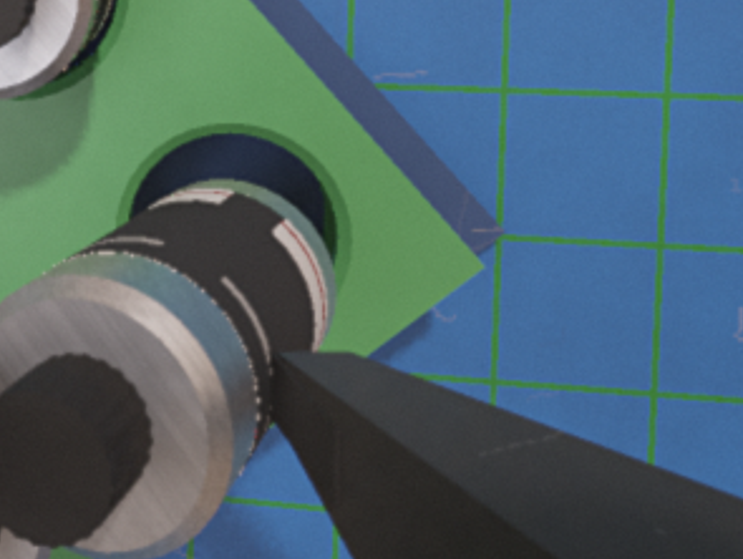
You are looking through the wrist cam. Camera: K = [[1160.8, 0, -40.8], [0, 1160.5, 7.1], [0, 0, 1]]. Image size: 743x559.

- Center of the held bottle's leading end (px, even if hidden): x=233, y=278
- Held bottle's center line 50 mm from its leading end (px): x=121, y=387
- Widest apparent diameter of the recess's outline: 214 px
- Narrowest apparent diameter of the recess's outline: 202 px
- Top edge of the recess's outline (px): x=232, y=134
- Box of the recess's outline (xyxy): [127, 134, 339, 339]
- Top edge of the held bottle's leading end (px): x=234, y=190
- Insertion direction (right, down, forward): [0.19, -0.05, 0.98]
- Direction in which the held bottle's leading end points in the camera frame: [0.47, -0.05, 0.88]
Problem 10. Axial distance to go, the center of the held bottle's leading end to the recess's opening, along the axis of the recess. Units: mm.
Hard to tell when looking along the axis: probably 15 to 37 mm. A look from the side would help.
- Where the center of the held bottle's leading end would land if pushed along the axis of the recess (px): x=228, y=246
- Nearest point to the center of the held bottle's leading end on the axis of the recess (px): x=236, y=268
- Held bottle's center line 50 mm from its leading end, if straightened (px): x=253, y=403
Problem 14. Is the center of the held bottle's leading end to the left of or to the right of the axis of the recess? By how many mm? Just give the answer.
Left, 0.5 mm
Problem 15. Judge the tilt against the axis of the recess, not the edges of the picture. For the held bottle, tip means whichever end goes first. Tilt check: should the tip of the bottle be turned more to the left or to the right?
left
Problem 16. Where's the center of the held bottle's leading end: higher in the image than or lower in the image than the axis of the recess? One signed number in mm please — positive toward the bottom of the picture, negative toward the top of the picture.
+1.6
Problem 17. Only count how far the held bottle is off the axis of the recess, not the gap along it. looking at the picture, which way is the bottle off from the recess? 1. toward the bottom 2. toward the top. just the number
1
